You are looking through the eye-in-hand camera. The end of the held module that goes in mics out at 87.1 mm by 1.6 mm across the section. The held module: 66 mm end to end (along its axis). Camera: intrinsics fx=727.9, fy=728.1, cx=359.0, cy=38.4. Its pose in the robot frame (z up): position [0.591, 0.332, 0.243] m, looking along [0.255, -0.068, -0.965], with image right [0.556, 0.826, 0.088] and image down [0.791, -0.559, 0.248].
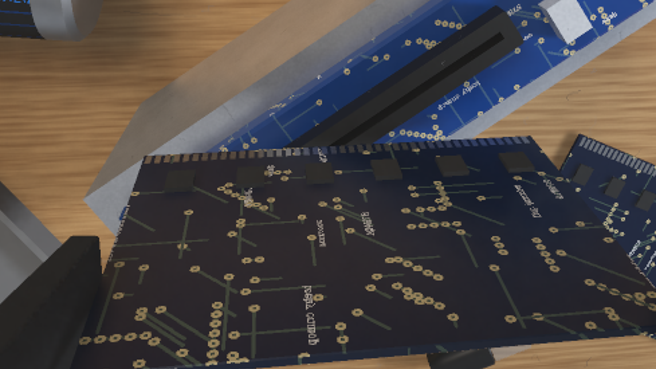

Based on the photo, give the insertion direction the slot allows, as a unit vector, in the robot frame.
[0.00, 0.00, -1.00]

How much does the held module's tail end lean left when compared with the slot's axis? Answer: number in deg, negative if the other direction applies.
-2

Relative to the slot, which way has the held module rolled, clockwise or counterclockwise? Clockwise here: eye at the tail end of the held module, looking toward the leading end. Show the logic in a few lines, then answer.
Across its leading end, its midline runs from (154,158) to (521,138)
Matched to the slot, that would run from (194,247) to (497,45)
So it's rolled about 34° clockwise
Answer: clockwise

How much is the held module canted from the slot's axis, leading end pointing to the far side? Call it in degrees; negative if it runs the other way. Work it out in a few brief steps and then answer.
If it were straight, the held module would be seen about 23° from end-on
It's seen about 26° from end-on
Its tail end leans 26 - 23 = 3° to the far side, so its leading end points to the near side
Answer: -3

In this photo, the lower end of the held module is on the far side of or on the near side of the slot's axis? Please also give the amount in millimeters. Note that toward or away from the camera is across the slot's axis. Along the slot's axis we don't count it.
far side, 0.1 mm

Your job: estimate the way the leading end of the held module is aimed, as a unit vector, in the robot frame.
[-0.06, 0.00, -1.00]

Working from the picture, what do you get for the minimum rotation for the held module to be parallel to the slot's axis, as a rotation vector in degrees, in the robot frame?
[0, -3, 0]

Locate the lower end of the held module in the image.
(343,148)

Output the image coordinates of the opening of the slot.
(342,141)

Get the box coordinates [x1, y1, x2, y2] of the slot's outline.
[191, 35, 498, 243]

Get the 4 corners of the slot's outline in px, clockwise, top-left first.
(191,236), (493,35), (498,42), (197,243)

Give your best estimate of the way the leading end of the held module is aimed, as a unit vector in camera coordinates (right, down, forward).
[-0.12, -0.30, 0.95]

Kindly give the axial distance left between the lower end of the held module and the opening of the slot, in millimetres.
3.8 mm

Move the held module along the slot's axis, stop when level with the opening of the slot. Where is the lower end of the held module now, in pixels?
(342,141)

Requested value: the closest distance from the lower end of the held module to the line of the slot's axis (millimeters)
0.1 mm
